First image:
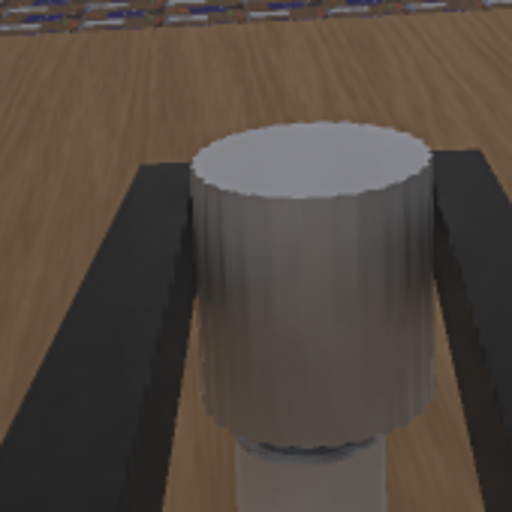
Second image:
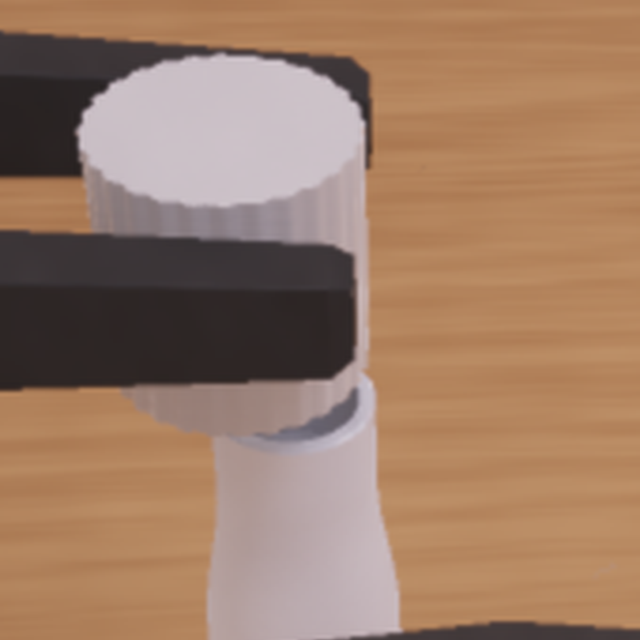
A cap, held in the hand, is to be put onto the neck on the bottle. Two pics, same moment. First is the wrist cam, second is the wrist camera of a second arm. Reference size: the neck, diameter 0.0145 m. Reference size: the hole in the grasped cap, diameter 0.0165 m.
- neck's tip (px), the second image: (292, 397)
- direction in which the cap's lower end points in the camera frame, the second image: [-0.06, 0.73, 0.68]
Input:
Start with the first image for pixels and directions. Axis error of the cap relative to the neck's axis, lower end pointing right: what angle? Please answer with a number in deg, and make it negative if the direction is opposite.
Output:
0
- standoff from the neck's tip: 5.7 mm
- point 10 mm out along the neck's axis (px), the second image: (287, 307)
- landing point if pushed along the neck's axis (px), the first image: (321, 444)
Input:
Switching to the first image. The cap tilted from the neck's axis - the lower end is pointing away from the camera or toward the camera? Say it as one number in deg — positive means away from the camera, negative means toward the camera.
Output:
0
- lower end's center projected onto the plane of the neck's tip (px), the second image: (244, 404)
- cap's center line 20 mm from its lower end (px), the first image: (312, 182)
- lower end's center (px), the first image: (319, 387)
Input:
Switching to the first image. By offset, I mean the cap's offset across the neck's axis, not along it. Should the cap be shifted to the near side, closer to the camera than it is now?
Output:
No
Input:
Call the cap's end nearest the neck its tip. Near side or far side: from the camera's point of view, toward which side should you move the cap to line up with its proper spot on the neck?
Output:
Far side
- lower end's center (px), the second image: (240, 353)
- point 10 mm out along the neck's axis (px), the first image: (306, 325)
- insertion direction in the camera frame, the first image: [0.02, 0.99, 0.17]
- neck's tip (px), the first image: (309, 423)
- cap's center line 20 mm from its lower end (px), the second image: (224, 153)
